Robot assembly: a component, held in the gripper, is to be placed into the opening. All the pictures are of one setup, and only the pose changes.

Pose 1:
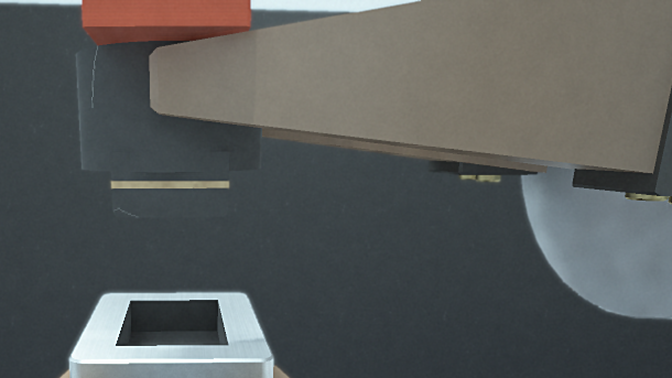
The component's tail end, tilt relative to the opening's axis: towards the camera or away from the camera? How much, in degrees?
0°

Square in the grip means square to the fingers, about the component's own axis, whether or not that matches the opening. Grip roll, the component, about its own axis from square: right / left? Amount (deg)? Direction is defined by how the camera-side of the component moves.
0°

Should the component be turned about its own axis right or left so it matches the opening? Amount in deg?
0°

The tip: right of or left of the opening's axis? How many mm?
0.0 mm
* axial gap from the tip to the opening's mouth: 21.2 mm

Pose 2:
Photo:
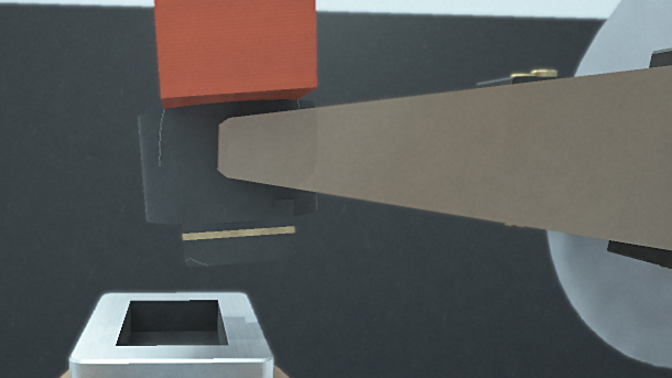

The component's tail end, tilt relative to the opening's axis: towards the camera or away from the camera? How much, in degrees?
away, 2°

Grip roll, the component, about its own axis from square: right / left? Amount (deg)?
0°

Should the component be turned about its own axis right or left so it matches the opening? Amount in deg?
0°

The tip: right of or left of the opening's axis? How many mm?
right, 11.3 mm
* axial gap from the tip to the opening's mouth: 12.6 mm

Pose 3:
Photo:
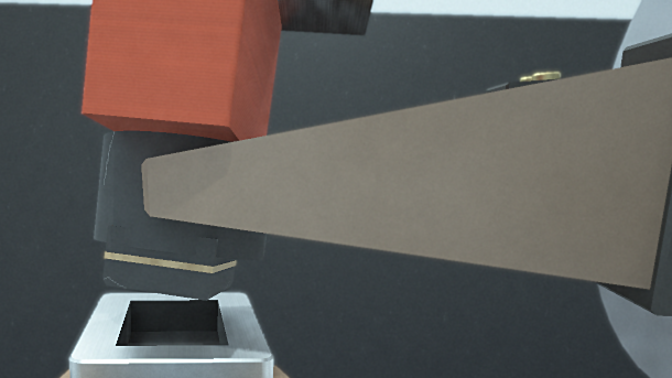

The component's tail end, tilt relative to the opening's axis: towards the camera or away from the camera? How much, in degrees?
away, 7°

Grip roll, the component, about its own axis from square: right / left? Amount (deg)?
0°

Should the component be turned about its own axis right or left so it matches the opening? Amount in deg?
right, 13°

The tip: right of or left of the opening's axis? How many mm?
right, 0.3 mm
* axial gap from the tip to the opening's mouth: 6.6 mm

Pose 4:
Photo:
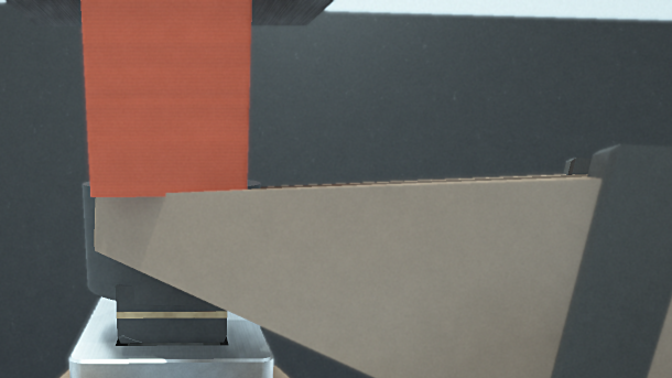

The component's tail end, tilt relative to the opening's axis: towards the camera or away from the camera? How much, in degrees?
towards, 1°

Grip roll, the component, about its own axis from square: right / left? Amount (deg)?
right, 30°

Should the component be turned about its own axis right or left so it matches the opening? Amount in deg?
0°

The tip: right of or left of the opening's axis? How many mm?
0.0 mm
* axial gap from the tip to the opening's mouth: 0.3 mm

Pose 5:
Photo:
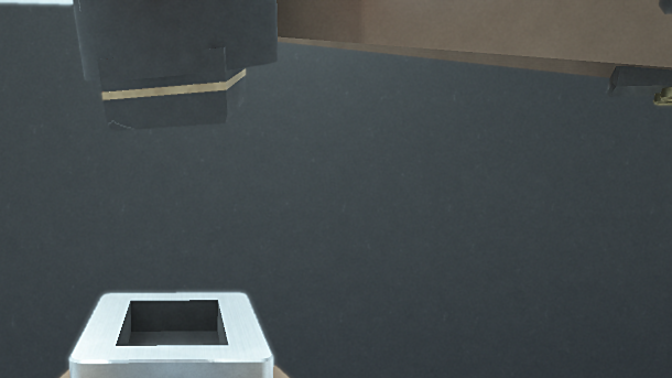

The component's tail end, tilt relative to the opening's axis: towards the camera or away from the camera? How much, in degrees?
towards, 9°

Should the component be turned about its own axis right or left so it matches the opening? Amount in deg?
right, 11°

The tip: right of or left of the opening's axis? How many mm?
right, 2.4 mm
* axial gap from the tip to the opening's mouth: 37.2 mm
